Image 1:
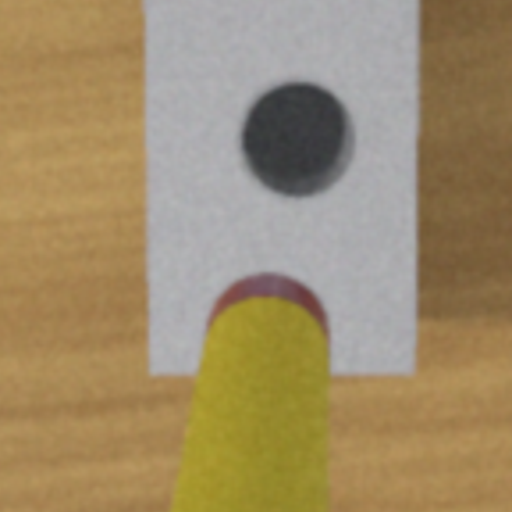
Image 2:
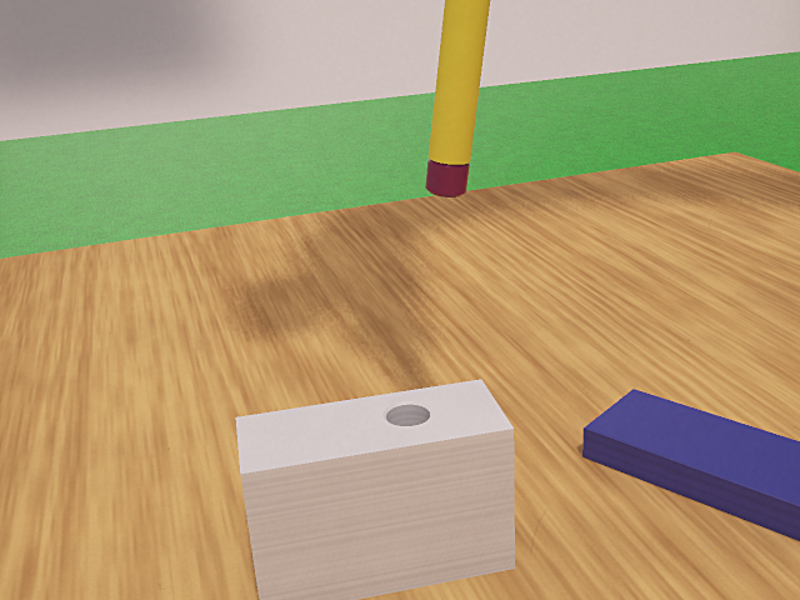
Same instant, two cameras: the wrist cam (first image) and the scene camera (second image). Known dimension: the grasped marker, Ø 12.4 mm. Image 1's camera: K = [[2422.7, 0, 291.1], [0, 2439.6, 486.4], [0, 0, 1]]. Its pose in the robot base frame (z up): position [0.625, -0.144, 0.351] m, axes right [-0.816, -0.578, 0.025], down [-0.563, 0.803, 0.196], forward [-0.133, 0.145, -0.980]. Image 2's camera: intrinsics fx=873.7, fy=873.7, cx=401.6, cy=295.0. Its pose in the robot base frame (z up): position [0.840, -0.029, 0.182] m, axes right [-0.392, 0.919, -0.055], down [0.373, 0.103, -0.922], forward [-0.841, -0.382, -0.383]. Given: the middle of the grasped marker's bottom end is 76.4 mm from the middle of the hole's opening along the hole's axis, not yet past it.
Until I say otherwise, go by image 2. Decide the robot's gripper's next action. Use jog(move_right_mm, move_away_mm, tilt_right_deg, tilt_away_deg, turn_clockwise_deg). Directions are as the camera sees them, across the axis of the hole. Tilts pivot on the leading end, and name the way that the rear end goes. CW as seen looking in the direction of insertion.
jog(-15.3, 2.0, -8, 1, 0)
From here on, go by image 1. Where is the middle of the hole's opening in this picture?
(299, 140)
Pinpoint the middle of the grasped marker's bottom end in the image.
(268, 330)
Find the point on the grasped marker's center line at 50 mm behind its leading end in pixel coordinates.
(251, 499)
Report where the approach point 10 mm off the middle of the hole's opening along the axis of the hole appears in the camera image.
(301, 145)
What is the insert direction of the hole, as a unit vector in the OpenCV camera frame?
[-0.03, -0.20, 0.98]
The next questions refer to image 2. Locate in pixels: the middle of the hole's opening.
(407, 413)
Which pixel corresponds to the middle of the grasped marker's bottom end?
(445, 192)
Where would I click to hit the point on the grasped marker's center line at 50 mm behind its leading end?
(465, 18)
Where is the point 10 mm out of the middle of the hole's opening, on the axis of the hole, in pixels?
(406, 387)
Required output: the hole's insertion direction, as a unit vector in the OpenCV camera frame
[0.06, 0.92, 0.38]
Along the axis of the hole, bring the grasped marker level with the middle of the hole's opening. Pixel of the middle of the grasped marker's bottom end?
(453, 414)
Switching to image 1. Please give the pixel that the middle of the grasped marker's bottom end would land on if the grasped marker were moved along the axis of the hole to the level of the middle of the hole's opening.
(259, 252)
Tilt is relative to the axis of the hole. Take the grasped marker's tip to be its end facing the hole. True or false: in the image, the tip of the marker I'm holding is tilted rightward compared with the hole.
True
